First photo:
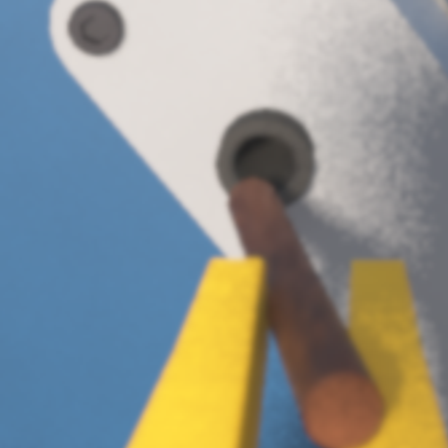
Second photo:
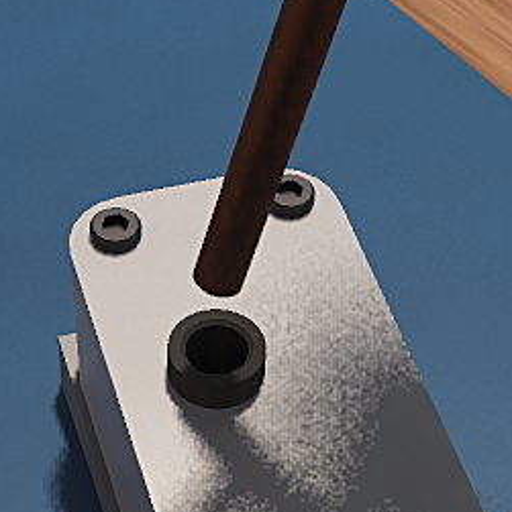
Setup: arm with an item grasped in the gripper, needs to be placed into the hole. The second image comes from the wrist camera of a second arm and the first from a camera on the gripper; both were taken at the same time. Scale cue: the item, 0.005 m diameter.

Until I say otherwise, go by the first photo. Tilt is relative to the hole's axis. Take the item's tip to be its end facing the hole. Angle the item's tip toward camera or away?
toward
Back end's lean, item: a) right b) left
a
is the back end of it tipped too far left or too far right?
right
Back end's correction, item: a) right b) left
b
